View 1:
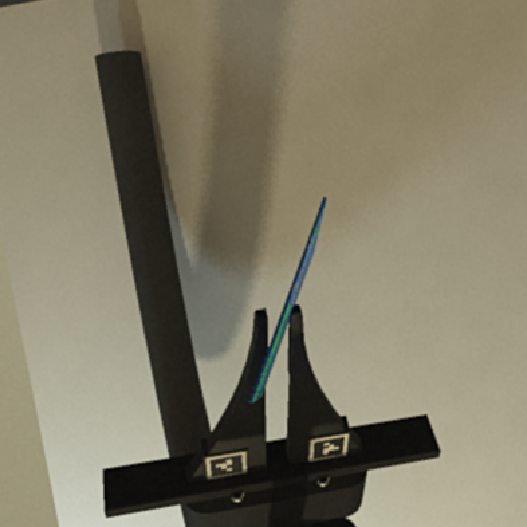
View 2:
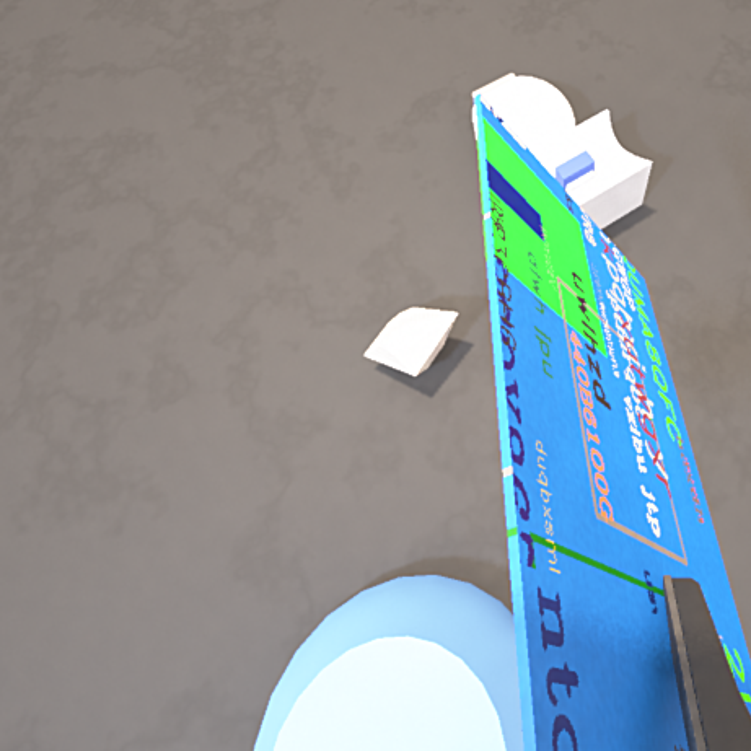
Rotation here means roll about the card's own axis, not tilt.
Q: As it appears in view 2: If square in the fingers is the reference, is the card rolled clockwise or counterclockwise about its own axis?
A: Counterclockwise
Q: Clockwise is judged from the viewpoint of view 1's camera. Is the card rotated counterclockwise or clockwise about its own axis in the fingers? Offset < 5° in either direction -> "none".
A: Clockwise
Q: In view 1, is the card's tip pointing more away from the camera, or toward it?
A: Toward
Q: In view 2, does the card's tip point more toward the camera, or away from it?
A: Away
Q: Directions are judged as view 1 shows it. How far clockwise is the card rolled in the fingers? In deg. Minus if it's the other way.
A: 28
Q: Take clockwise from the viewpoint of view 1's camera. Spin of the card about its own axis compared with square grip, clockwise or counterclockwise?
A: Clockwise
